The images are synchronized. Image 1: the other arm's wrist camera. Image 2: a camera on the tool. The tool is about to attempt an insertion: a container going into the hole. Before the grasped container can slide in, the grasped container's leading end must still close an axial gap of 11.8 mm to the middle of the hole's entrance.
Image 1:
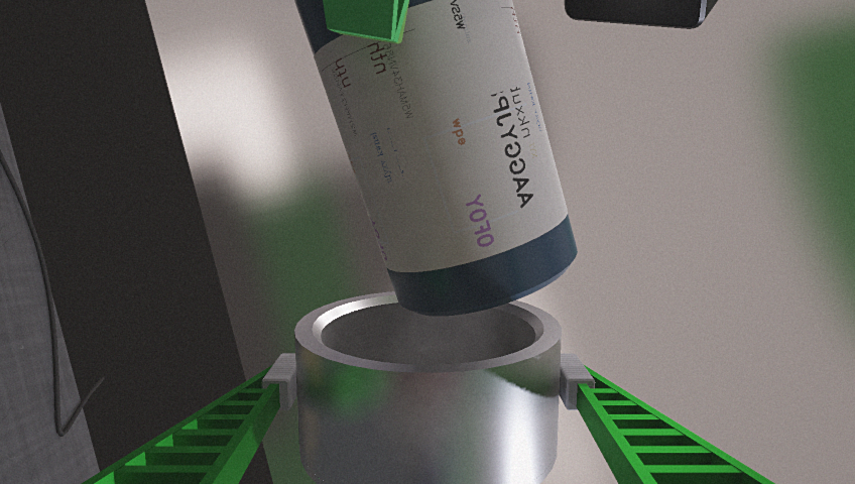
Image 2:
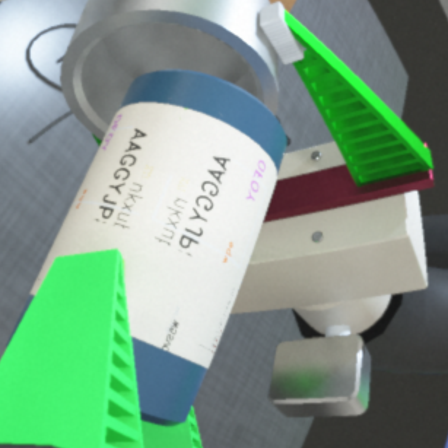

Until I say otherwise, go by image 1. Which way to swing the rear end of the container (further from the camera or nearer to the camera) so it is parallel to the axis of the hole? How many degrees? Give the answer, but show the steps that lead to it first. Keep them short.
If it were straight, the container would be seen about 77° from end-on
It's seen about 72° from end-on
Its rear end leans 77 - 72 = 5° nearer to the camera, so its leading end points further from the camera
So: Further, 5°

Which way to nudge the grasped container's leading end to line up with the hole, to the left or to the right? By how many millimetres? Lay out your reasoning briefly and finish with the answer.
Leading end at x=487, y=278, hole at x=428, y=321
Gap along the axis ≈ 11.8 mm
Pushed straight in, it lands at x=486, y=323
Its miss has a component of 58.5 px to the right
Scale that way ≈ 3.87 px/mm
Offset = 58.5 / 3.87 = 15.1 mm
So: Left, 15.1 mm

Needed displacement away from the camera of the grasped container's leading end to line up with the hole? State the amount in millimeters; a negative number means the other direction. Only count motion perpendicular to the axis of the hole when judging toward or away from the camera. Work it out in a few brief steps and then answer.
Image 1: leading end at x=487, y=278, hole at x=428, y=321
Image 2: leading end at x=207, y=117, hole at x=166, y=98
Let g be the gap along the axis, d the offset away from image 1's camera, and s the offset to the right in image 1
s ≈ 15.1 mm
In image 1 it looks 10.9 mm out along the axis: 0.95 g + 0.3 d - 0.02 s = 10.9
In image 2 it looks 2.6 mm out along the axis: 0.74 g - 0.53 d - 0.42 s = 2.6
Solving: g = 11.9 mm, d = -0.3 mm
So: 0.3

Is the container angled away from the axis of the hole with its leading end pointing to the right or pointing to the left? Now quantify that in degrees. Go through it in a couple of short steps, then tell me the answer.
Leading end at x=487, y=278
50 mm back along its center line: x=428, y=83
If it were straight, that would be at x=490, y=75
The difference has a component of 62.2 px to the left
At about 4.21 px/mm, that's 62.2 / 4.21 = 14.8 mm
Its rear end leans asin(14.8 / 50) = 17° that way, so its leading end points to the right
So: Right, 17°
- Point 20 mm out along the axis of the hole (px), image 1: x=427, y=245
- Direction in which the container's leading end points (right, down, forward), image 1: [0.30, 0.93, 0.21]
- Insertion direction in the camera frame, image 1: [0.00, 0.99, 0.16]
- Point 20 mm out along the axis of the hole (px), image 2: x=155, y=150
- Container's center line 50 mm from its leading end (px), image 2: x=138, y=285
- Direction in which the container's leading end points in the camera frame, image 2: [0.39, -0.85, 0.36]
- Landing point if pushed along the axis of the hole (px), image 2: x=211, y=87

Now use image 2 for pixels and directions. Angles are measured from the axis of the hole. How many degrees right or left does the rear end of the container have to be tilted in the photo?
11° right.

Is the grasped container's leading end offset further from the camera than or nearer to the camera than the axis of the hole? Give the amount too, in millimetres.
Nearer, 8.3 mm
